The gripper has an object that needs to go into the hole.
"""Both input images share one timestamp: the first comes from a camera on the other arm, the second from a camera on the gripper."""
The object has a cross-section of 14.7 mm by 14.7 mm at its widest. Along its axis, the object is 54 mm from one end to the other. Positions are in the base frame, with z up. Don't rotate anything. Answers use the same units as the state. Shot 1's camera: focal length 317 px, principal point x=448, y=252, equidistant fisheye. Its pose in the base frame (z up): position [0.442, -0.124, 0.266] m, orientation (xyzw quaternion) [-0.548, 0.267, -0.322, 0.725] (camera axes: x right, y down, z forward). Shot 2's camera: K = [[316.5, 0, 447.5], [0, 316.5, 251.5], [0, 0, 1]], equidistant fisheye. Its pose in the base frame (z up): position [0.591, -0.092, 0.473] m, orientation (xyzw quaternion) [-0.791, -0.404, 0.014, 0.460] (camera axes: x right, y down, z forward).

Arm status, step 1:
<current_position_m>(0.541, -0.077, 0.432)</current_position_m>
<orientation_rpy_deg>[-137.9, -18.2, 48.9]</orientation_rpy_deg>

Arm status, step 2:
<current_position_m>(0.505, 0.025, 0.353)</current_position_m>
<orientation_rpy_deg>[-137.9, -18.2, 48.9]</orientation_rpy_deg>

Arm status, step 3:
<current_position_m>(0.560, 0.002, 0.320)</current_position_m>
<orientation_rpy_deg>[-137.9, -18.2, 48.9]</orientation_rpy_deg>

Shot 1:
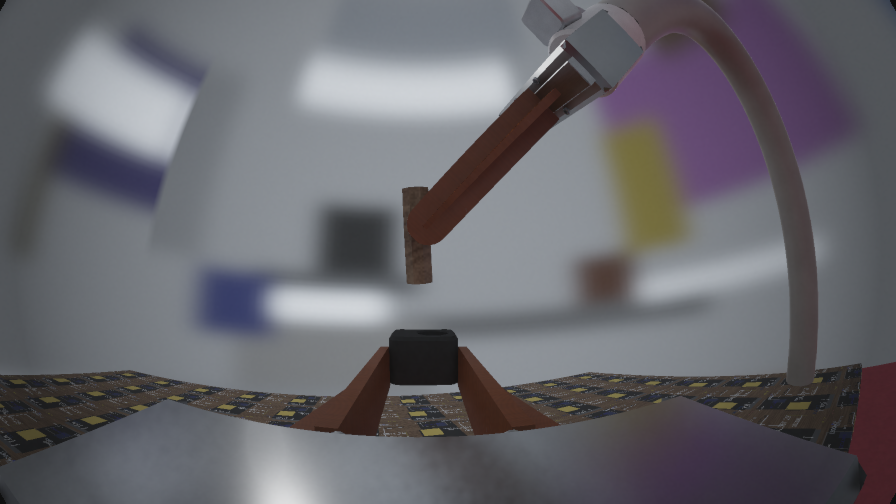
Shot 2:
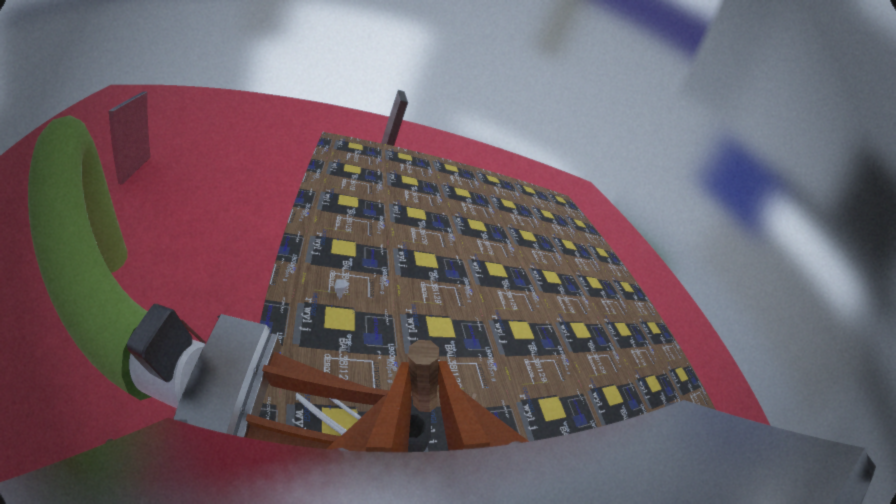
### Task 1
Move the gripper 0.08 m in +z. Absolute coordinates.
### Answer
(0.560, 0.002, 0.400)
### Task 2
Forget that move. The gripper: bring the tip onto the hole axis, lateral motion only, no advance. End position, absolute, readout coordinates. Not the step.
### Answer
(0.561, -0.007, 0.319)
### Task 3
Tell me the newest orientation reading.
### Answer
[-137.9, -18.2, 48.9]
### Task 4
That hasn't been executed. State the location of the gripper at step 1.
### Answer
(0.541, -0.077, 0.432)
